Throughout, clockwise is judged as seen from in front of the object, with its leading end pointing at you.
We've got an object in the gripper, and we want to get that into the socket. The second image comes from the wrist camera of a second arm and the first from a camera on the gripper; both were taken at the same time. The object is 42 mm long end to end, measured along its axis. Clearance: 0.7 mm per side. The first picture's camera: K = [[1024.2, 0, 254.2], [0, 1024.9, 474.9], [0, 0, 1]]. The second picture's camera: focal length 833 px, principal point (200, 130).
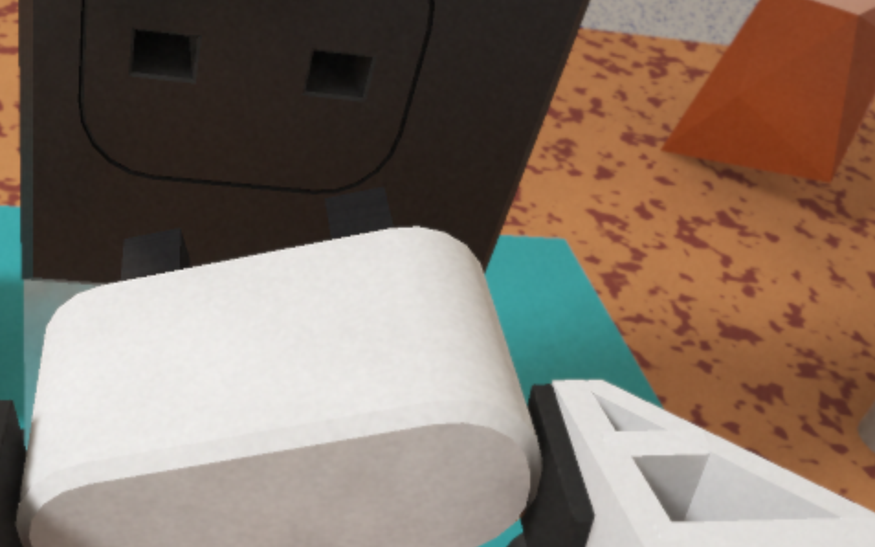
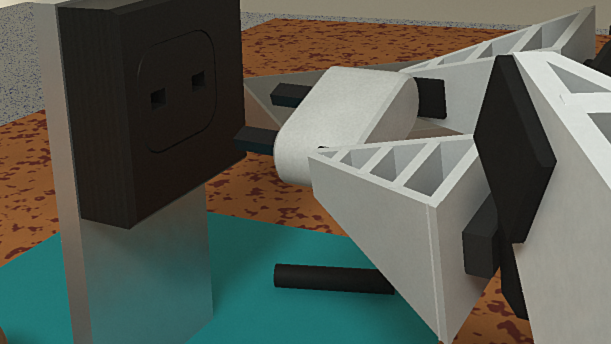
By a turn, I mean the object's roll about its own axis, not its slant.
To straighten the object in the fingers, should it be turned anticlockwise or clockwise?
anticlockwise

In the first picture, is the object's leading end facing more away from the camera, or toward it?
away

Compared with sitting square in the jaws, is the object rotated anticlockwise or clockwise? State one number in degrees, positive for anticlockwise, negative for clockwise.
-10
